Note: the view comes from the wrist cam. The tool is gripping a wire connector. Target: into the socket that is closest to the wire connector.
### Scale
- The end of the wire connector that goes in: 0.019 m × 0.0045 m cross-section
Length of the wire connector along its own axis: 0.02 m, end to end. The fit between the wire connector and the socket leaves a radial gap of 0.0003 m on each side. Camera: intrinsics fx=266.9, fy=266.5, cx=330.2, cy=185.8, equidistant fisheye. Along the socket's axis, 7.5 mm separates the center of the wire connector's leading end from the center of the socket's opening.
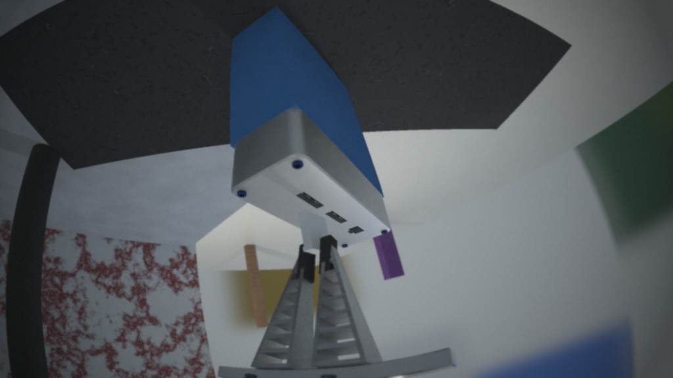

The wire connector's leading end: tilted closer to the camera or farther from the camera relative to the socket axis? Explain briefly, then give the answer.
If it were straight, the wire connector would be seen about 63° from end-on
It's seen about 69° from end-on
Its tail end leans 69 - 63 = 6° farther from the camera, so its leading end points closer to the camera
Answer: closer
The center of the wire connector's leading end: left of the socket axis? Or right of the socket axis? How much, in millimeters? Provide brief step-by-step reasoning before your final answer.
Leading end at (312, 215), socket at (310, 200)
Gap along the axis ≈ 7.5 mm
Pushed straight in, it lands at (310, 202)
Its miss has a component of 0.3 px left
Scale that way ≈ 1.9 px/mm
Offset = 0.3 / 1.9 = 0.2 mm
Answer: 0.2 mm left
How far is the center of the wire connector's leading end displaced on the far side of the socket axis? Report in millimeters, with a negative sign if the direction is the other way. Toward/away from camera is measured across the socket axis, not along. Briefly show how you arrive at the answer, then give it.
Leading end at (312, 215), socket at (310, 200)
Gap along the axis ≈ 7.5 mm
Pushed straight in, it lands at (310, 202)
Its miss has a component of 2.0 px farther from the camera
Scale that way ≈ 0.94 px/mm
Offset = 2.0 / 0.94 = 2.1 mm
Answer: 2.1
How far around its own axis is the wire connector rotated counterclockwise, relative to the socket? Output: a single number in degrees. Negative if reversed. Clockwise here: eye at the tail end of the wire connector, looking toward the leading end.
0
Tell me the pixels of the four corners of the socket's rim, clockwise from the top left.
(295, 195), (303, 191), (324, 205), (316, 208)
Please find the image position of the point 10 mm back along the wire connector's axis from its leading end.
(315, 233)
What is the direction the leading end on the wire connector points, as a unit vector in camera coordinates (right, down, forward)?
[-0.20, -0.87, 0.44]
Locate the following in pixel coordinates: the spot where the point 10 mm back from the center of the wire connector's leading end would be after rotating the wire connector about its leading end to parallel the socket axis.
(314, 233)
